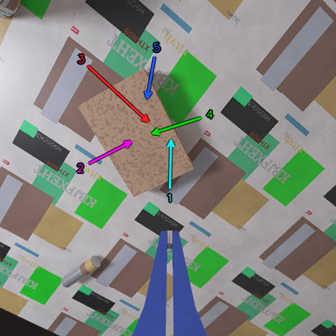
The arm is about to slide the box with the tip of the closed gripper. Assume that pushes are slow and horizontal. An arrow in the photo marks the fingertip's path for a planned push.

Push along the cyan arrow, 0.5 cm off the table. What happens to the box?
It slides, and turns counterclockwise by about 25° (seen from above).
